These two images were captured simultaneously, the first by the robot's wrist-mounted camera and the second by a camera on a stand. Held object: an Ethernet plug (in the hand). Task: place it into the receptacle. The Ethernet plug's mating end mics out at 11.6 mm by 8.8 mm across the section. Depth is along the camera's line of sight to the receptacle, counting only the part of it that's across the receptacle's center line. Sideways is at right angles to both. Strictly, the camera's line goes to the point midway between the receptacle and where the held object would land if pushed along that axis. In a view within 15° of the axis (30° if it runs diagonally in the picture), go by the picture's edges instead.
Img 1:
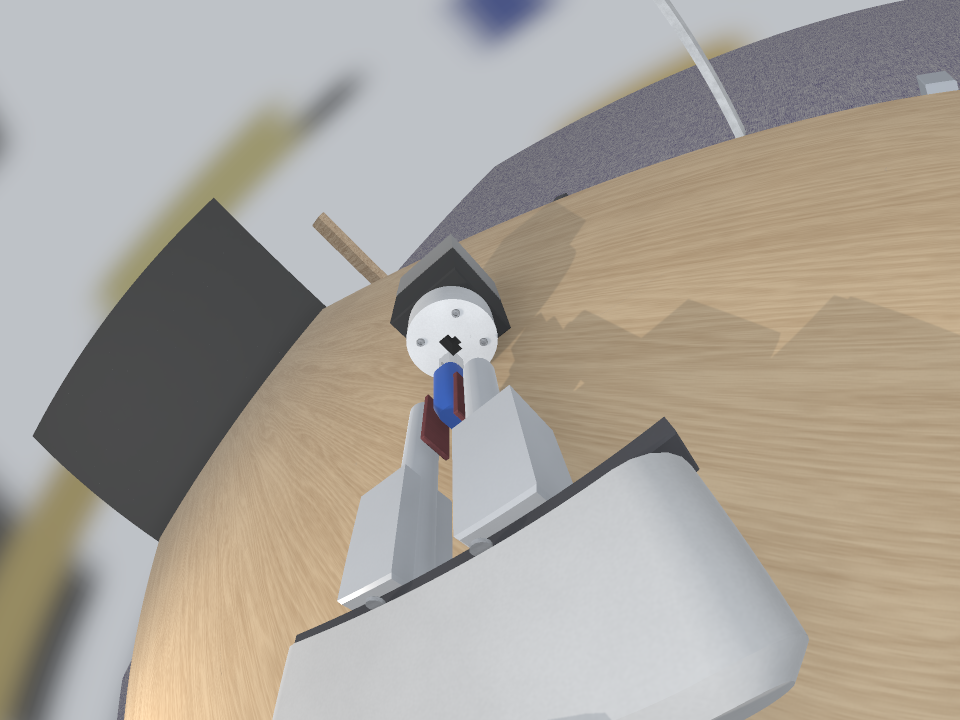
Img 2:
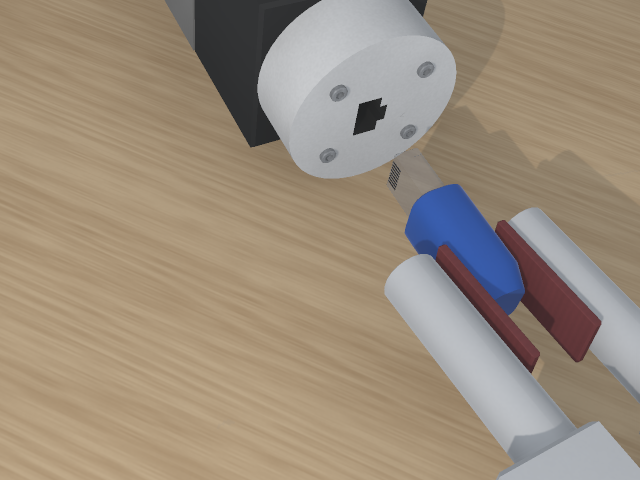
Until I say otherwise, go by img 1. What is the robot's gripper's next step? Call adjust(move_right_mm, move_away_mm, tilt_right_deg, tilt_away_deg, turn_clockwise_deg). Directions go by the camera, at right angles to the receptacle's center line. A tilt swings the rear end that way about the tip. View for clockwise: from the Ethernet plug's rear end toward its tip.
adjust(0.1, 0.0, 0, 0, 0)
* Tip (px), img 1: x=451, y=362
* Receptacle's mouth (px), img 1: x=450, y=345
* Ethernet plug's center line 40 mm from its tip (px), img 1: x=455, y=409
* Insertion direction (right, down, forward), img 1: [-0.09, -0.49, 0.86]
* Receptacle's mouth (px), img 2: x=367, y=116
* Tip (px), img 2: x=401, y=166
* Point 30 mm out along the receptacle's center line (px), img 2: x=424, y=199
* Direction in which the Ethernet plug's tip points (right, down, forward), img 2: [-0.45, -0.75, 0.49]
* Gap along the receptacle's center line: 0.018 m
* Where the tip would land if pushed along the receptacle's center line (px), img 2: x=366, y=116
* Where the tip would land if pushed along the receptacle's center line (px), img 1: x=450, y=345
